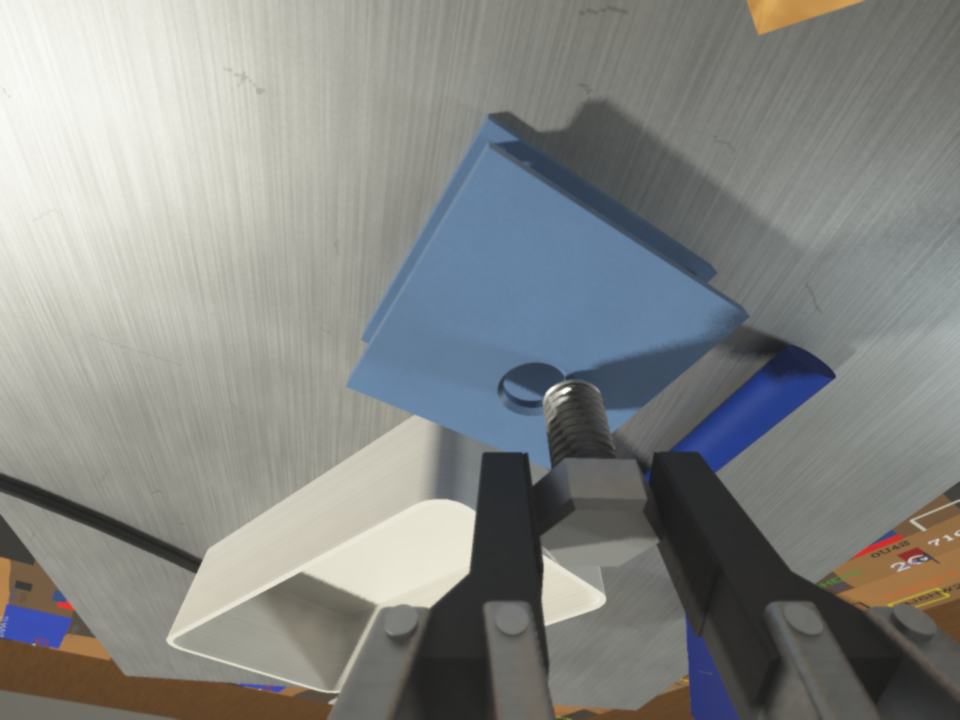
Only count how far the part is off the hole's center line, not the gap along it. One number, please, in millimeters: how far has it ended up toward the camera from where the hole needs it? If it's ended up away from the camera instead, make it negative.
-2.5 mm
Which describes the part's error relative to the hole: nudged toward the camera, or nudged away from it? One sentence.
It's nudged away from the camera.
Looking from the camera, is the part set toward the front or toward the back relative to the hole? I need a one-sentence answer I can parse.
It is set toward the back.
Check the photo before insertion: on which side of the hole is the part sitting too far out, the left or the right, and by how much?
The right, 9.3 mm
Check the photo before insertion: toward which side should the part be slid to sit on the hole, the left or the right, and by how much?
The left, 9.3 mm
